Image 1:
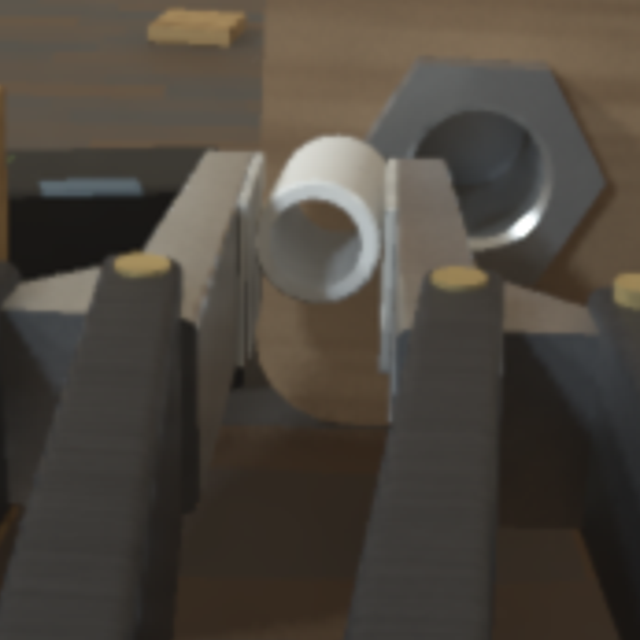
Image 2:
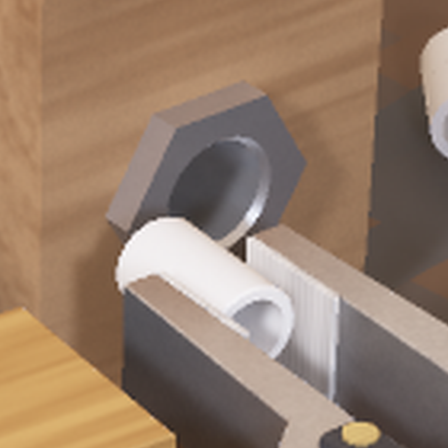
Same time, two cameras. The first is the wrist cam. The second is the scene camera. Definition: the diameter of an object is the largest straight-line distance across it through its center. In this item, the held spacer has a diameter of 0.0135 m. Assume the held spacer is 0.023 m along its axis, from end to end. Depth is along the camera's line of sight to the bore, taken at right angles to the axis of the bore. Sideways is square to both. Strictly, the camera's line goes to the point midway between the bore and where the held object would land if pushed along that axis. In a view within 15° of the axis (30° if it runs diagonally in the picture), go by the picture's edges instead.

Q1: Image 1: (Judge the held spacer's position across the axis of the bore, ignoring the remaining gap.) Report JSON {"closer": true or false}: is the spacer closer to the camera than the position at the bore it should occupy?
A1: {"closer": true}
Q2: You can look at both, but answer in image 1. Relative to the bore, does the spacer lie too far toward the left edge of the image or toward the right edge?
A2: It lies too far toward the left edge.
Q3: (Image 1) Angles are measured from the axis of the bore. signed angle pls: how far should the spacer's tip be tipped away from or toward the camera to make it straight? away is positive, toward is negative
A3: -3°
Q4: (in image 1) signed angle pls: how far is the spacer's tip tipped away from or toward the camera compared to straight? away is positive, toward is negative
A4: +3°
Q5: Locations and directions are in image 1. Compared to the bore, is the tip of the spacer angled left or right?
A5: Right.
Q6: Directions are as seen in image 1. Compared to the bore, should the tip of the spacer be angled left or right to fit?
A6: Left.
